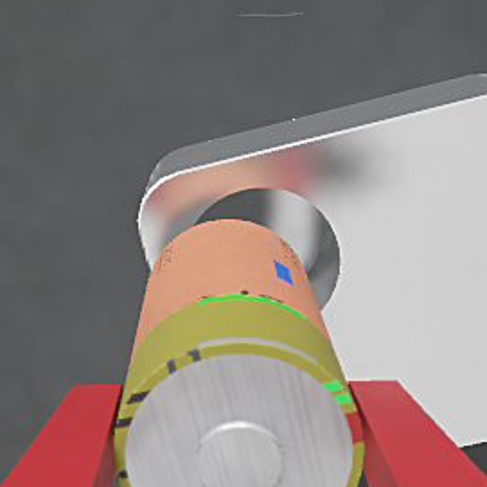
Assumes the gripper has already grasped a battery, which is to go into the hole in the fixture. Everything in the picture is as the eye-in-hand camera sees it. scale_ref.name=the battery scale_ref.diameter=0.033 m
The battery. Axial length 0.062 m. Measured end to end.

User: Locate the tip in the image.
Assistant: (227, 298)
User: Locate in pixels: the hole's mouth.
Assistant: (261, 266)
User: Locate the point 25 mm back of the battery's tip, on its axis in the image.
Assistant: (231, 347)
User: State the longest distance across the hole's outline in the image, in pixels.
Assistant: 159
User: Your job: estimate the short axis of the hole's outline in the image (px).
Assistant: 150
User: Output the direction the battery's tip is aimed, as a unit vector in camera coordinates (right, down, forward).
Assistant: [0.00, -0.37, 0.93]
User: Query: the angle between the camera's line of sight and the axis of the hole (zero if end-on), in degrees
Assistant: 18.1
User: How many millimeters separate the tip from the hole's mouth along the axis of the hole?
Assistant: 11.6 mm
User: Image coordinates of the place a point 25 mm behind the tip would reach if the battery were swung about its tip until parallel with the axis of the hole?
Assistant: (231, 347)
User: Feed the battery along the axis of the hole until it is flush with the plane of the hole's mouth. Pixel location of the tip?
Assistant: (226, 280)
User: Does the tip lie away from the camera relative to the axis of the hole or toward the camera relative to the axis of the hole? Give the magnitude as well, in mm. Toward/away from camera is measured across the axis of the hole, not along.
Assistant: 2.1 mm away
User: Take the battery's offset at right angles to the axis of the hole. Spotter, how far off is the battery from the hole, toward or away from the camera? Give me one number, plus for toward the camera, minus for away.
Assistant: -2.1 mm
